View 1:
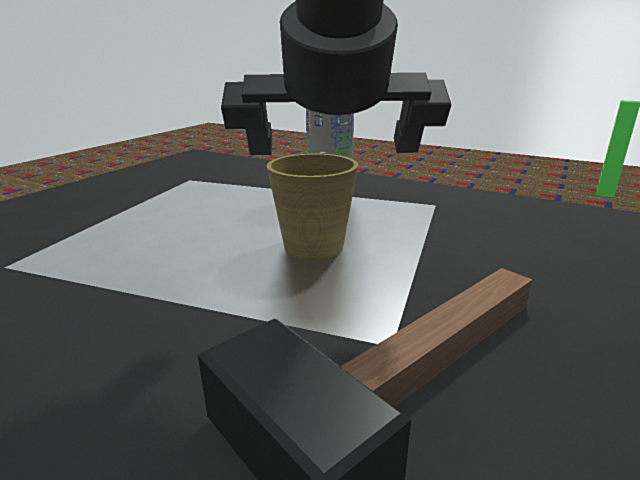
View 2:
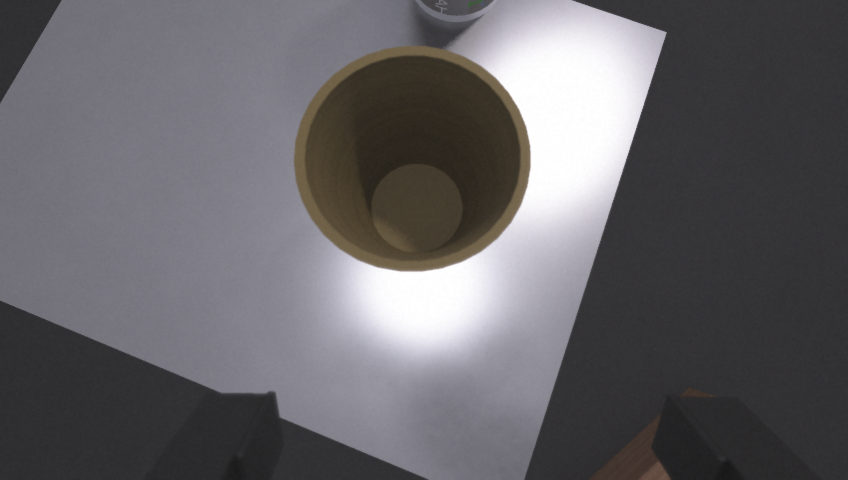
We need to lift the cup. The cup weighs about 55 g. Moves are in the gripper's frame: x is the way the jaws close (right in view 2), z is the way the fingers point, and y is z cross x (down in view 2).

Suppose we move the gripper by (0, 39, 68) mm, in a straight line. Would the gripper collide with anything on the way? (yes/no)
no
